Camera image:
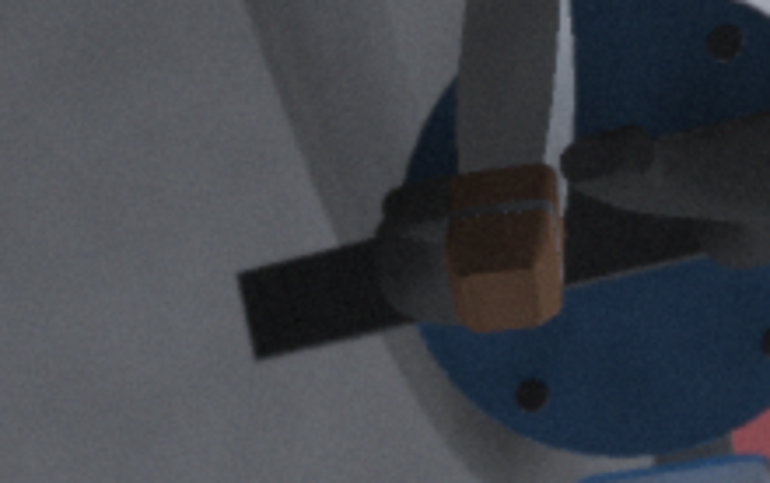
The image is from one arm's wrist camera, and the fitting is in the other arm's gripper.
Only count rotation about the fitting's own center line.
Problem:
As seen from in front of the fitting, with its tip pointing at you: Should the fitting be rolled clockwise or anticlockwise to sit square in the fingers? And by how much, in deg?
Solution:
Anticlockwise, 7°
